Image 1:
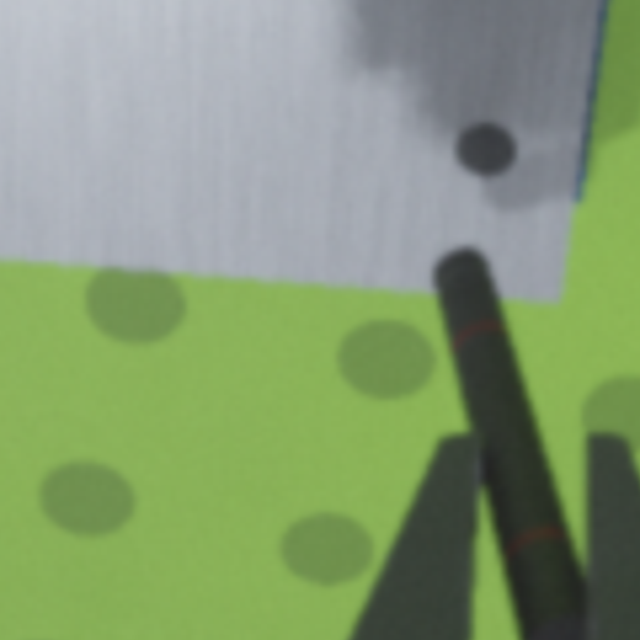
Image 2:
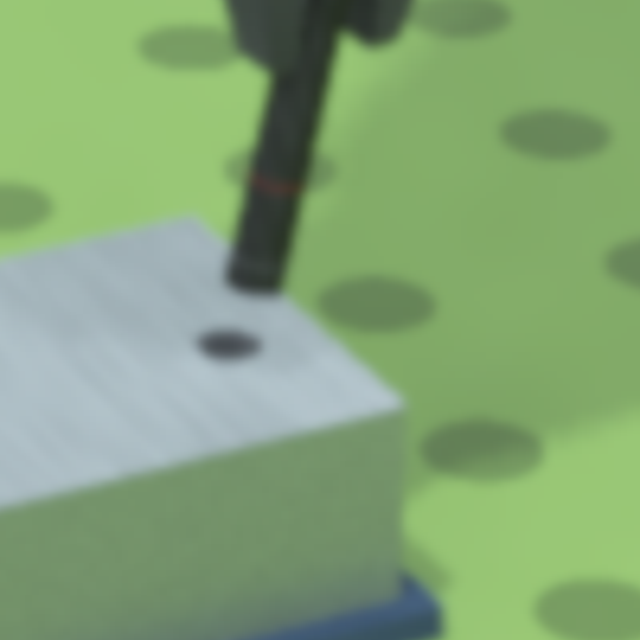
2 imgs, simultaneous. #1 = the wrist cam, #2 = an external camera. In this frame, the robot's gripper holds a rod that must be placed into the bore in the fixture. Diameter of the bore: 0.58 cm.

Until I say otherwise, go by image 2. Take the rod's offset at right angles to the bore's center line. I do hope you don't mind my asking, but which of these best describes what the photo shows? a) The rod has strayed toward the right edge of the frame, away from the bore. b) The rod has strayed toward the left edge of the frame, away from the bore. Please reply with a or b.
a

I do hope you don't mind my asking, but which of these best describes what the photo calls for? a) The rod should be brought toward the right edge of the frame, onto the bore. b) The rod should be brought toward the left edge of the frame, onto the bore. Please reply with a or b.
b

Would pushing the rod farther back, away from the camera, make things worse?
No

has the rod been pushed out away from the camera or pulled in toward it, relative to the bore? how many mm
pulled in toward the camera, 6.0 mm

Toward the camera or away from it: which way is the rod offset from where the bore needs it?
Toward

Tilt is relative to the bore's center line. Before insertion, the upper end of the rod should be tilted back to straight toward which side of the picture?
Left

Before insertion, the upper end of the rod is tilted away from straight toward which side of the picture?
Right

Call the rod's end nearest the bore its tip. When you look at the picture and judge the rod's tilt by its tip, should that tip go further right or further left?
The tip should go further right.

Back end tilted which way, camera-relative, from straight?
Away from the camera.

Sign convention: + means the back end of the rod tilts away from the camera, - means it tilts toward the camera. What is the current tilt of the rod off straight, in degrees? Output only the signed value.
+8.2
